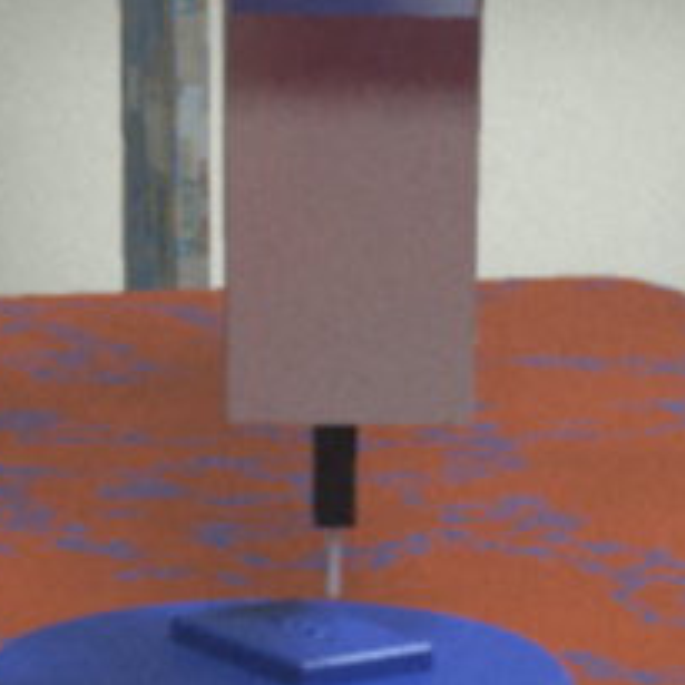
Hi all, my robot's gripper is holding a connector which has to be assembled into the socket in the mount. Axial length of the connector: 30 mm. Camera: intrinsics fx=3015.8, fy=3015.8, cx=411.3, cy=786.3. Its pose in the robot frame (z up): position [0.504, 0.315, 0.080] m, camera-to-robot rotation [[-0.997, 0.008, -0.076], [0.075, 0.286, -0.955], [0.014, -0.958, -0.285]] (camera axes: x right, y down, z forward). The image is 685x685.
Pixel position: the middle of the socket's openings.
(299, 629)
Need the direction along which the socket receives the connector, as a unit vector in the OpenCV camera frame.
[-0.01, 0.96, 0.29]
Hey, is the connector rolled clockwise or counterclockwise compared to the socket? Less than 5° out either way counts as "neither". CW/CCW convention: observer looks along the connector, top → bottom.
Clockwise
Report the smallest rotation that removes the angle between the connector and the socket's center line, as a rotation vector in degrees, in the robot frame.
[0, 0, 0]
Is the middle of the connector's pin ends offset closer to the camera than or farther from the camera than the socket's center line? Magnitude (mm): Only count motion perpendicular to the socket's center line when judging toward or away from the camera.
Farther, 1.9 mm
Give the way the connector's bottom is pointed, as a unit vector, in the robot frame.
[0.00, 0.00, -1.00]
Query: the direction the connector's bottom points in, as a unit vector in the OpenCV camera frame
[-0.02, 0.96, 0.29]
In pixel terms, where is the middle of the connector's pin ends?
(332, 584)
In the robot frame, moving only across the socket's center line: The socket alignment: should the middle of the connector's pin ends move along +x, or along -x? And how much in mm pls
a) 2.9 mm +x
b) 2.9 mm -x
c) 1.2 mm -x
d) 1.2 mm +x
a
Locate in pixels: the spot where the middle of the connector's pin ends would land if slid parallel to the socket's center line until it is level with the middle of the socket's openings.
(332, 624)
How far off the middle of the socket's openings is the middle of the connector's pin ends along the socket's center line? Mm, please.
3.5 mm
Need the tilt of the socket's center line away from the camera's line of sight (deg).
76.4°
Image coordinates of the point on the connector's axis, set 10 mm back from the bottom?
(334, 470)
